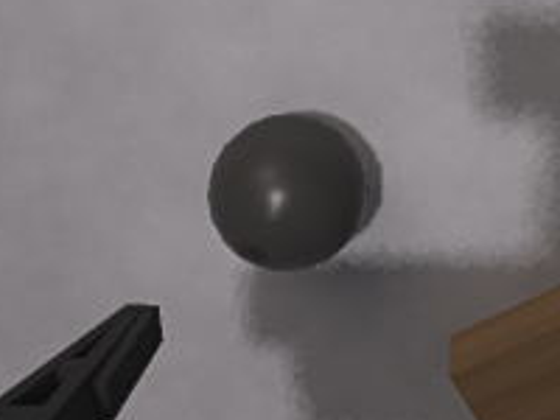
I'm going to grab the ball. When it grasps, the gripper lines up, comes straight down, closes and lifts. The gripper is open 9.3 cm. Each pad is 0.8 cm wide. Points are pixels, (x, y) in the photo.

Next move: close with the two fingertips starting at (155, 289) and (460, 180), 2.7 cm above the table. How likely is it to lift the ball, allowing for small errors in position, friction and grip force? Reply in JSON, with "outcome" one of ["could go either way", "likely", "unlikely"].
{"outcome": "could go either way"}
